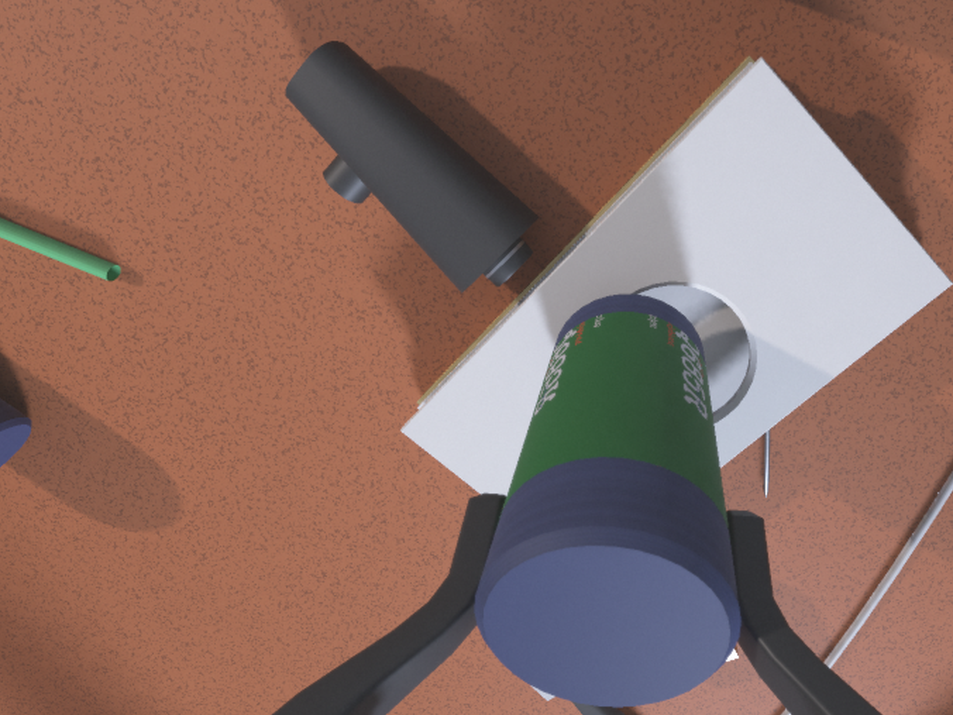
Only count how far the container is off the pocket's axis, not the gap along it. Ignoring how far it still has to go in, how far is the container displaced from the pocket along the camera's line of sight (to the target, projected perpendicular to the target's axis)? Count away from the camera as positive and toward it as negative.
-3.1 mm
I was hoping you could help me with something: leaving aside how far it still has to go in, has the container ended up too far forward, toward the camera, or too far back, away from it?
forward
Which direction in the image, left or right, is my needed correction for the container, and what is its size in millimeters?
Right, 13.8 mm
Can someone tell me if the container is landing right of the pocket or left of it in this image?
It's landing left of it.
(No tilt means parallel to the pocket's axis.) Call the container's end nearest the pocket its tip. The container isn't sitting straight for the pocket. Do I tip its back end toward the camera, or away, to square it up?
Toward
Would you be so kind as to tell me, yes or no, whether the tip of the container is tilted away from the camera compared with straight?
No
